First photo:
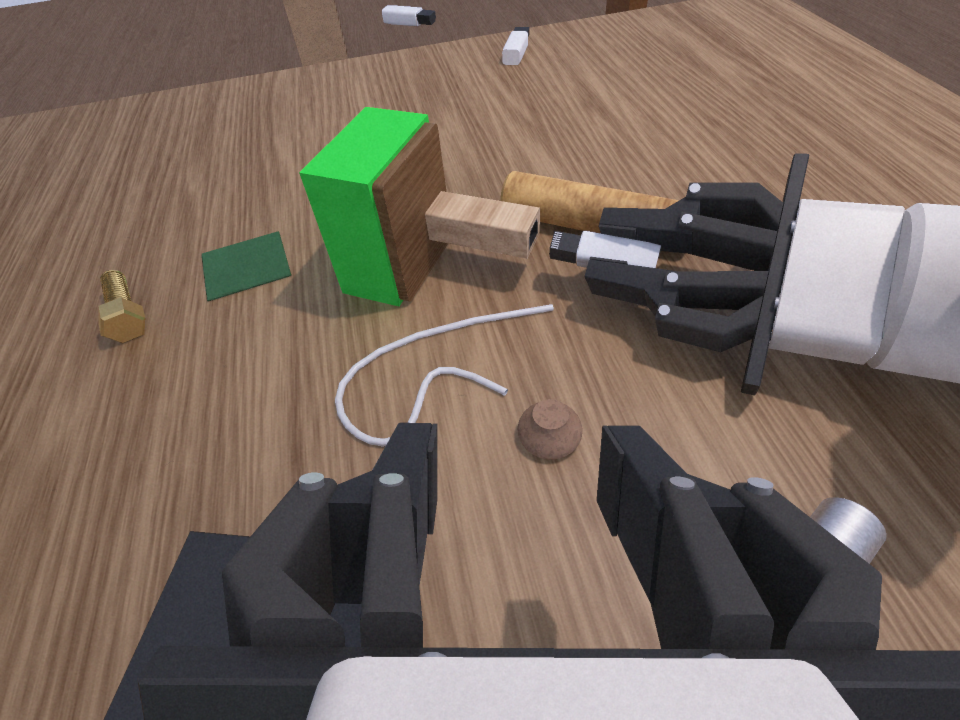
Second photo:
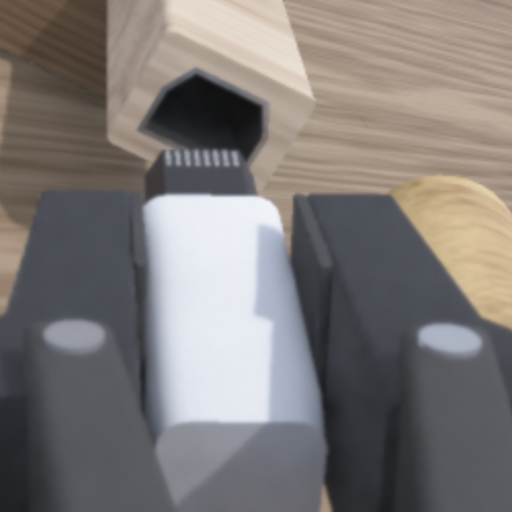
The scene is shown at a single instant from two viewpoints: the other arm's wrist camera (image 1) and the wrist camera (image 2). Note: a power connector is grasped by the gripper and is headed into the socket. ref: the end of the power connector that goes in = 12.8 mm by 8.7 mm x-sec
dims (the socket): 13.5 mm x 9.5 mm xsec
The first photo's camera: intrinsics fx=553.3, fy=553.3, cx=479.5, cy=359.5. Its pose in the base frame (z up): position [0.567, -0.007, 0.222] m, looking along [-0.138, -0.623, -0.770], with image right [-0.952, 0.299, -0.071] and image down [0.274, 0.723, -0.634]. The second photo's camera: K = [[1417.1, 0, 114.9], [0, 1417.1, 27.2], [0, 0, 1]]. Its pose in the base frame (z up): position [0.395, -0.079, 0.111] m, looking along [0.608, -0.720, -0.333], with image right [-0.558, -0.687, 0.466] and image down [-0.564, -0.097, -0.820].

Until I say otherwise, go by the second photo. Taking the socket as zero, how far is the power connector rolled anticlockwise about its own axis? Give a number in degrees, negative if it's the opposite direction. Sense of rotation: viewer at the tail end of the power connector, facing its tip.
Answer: 26.6
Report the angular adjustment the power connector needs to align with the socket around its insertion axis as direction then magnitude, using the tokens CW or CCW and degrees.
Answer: CW 26.6
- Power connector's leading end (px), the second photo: (198, 181)
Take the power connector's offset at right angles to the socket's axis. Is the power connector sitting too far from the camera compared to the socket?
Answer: Yes
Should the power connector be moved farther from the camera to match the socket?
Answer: No
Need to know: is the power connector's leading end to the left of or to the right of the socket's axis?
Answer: Left
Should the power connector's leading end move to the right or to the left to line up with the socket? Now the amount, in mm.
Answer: Right, 2.5 mm
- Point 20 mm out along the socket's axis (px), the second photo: (223, 200)
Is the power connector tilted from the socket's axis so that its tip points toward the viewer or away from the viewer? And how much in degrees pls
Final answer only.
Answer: Toward, 1.4 degrees
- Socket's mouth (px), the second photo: (210, 120)
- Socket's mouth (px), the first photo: (533, 233)
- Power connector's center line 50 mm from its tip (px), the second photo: (238, 476)
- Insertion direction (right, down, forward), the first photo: [-0.93, -0.24, 0.28]
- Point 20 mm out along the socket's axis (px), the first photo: (573, 240)
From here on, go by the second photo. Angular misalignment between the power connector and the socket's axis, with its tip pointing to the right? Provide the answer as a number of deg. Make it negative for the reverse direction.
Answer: -0.2
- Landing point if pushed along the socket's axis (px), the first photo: (533, 239)
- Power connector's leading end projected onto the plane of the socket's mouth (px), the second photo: (193, 142)
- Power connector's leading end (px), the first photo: (552, 243)
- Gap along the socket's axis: 10.0 mm
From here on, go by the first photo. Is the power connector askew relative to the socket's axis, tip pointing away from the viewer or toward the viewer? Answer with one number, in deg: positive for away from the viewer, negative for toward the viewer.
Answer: -1.4
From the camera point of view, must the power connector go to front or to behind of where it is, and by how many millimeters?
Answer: To front, 2.1 mm
